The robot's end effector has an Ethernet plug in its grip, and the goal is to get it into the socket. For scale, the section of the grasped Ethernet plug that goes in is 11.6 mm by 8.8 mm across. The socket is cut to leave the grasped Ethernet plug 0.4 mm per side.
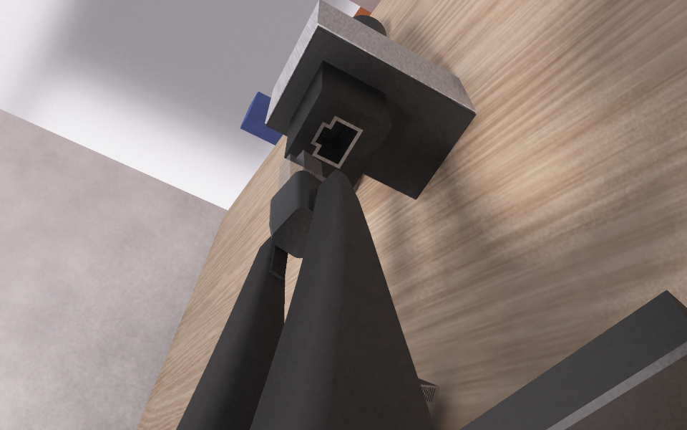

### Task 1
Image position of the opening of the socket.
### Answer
[337, 142]
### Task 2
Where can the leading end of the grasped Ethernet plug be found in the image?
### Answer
[299, 169]
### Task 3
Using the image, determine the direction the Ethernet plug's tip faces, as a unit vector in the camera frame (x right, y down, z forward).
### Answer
[-0.07, -0.54, 0.84]
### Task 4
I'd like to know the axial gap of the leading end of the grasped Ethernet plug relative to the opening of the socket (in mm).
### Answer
9.1
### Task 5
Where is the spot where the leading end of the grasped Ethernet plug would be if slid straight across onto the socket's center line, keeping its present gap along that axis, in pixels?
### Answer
[337, 156]
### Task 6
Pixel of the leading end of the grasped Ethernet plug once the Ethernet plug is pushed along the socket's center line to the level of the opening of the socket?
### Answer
[301, 156]
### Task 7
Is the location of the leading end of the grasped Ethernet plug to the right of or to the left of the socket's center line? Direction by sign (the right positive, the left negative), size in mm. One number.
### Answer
-10.6
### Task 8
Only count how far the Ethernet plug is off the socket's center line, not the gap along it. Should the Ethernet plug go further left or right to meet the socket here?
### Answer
right
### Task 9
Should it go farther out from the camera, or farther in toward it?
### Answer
Farther in toward the camera, 4.9 mm.
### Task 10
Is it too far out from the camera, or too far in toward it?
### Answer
Too far out from the camera, 4.9 mm.
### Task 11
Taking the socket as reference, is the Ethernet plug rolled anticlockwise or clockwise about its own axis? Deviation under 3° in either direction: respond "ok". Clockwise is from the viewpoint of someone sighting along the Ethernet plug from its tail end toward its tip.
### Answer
clockwise
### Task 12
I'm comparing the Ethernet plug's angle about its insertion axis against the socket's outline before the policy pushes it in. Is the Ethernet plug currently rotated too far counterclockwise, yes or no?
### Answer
No.
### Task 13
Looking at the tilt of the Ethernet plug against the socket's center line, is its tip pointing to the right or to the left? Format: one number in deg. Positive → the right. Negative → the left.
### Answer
-3
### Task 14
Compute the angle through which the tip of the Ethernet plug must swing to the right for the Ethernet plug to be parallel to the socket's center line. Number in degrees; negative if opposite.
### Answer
3
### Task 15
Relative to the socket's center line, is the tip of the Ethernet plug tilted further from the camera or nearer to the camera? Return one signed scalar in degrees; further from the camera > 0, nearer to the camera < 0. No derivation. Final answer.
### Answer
-2
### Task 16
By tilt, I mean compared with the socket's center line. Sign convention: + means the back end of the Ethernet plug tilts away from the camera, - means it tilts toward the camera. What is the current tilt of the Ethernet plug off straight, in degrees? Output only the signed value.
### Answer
+2
